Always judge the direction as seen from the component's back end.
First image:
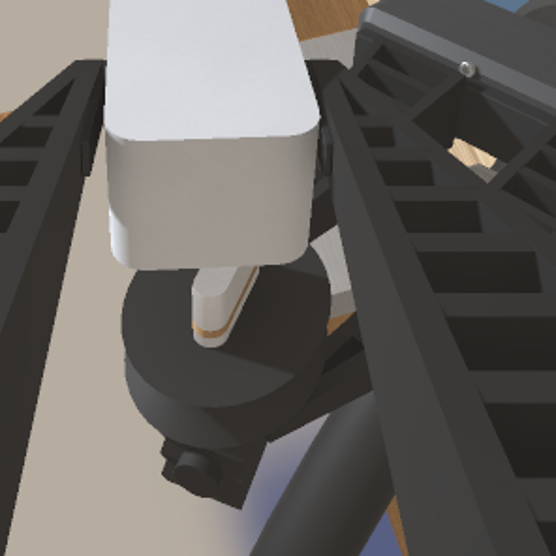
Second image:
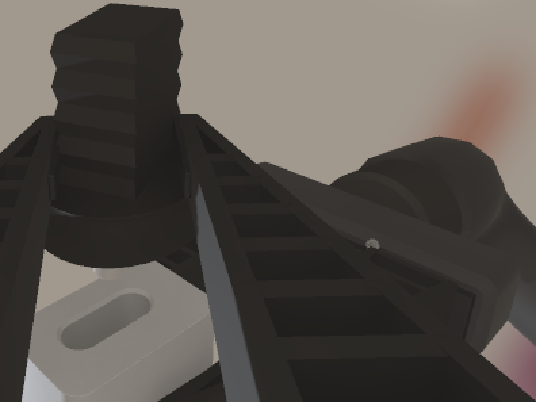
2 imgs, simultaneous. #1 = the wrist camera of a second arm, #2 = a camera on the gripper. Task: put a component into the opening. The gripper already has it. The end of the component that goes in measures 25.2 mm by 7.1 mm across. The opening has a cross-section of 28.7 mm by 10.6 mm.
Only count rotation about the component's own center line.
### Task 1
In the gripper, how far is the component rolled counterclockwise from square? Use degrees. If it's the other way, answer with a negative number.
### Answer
-23

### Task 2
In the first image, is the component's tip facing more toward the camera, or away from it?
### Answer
Toward

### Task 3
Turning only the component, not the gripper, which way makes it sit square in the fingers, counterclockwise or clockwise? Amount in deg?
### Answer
23 degrees counterclockwise

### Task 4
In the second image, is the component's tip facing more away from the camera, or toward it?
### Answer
Away
